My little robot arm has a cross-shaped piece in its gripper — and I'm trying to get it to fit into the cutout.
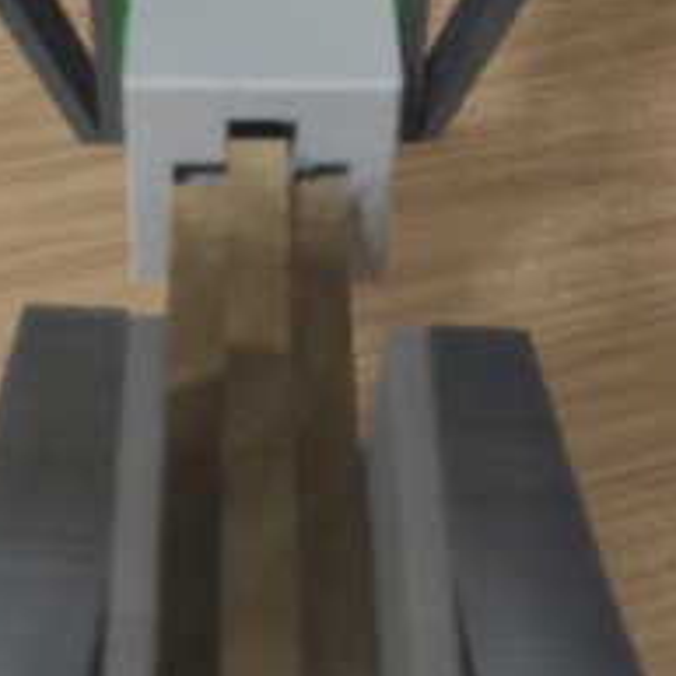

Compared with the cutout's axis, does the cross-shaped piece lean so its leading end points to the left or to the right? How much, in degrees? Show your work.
Leading end at x=259, y=195
30 mm back along its center line: x=261, y=582
If it were straight, that would be at x=262, y=563
The difference has a component of 1.2 px to the left
At about 18.47 px/mm, that's 1.2 / 18.47 = 0.1 mm
Its rear end leans asin(0.1 / 30) = 0° that way
Answer: 0°
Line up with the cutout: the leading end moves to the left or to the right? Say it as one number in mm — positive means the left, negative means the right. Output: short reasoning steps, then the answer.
Leading end at x=259, y=195, cutout at x=260, y=189
Gap along the axis ≈ 3.5 mm
Pushed straight in, it lands at x=258, y=162
Its miss has a component of 1.6 px to the left
Scale that way ≈ 14.45 px/mm
Offset = 1.6 / 14.45 = 0.1 mm
Answer: -0.1
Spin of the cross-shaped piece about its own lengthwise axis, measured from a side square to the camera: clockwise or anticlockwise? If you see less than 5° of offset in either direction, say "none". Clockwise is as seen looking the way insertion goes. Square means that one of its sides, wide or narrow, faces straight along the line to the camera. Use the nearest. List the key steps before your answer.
Across its leading end, its midline runs from x=184, y=197 to x=334, y=194
Square to the camera, that would run from x=184, y=196 to x=334, y=195
So it's rolled about 1° anticlockwise
Answer: none
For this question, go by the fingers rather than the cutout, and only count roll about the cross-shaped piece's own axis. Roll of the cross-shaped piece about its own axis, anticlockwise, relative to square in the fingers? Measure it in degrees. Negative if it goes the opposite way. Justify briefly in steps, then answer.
Across its leading end, its midline runs from x=184, y=197 to x=334, y=194
Square in the fingers, that would run from x=184, y=191 to x=333, y=200
So it's rolled about 6° anticlockwise
Answer: 6
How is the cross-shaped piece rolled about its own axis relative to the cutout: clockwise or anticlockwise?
Anticlockwise
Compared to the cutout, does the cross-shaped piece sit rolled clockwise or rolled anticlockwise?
Anticlockwise
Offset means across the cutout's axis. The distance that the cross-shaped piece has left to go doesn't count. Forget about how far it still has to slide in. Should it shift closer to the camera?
No
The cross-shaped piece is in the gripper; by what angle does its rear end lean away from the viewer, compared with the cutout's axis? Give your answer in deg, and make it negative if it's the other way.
4
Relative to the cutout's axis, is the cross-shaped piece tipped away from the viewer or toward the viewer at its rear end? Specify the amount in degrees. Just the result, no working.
Away, 4°
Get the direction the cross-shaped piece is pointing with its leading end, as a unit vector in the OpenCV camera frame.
[-0.02, -0.70, 0.71]
